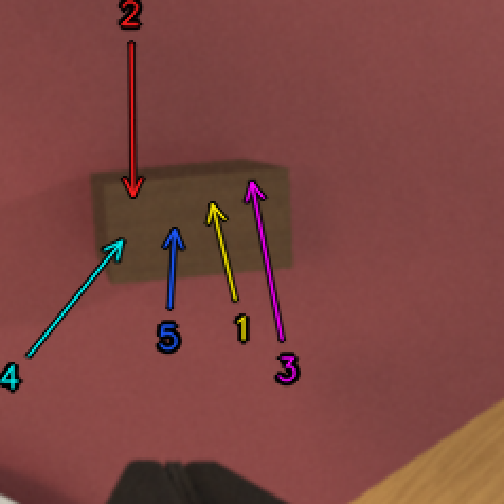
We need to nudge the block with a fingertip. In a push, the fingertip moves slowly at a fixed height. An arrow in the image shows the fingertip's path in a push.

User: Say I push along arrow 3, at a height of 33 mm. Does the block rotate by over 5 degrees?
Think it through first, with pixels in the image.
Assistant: The push goes from (282, 339) to (251, 182).
In the image, it goes mostly up.
The center of mass is at (182, 216). Projected to the push's height, it's at (189, 220).
The push's line passes right of the center of mass.
Pushing up, right of the center of mass, turns it counterclockwise.
Answer: Yes
